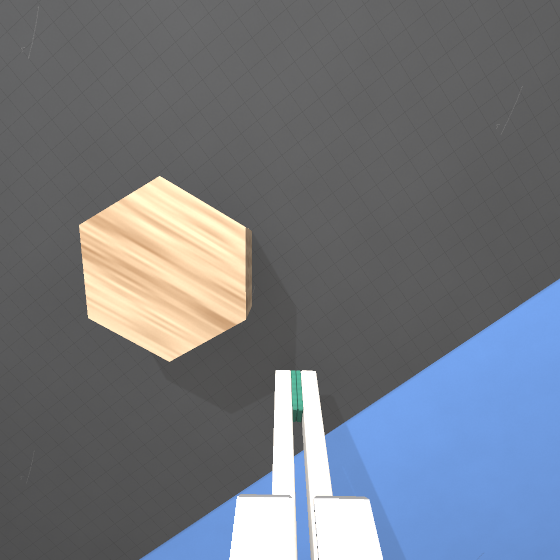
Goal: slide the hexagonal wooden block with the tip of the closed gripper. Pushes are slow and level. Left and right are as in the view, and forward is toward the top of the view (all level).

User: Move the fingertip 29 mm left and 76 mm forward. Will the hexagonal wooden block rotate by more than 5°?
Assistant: Yes

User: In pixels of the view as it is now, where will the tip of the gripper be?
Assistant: [232, 220]

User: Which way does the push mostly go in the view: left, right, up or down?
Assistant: up
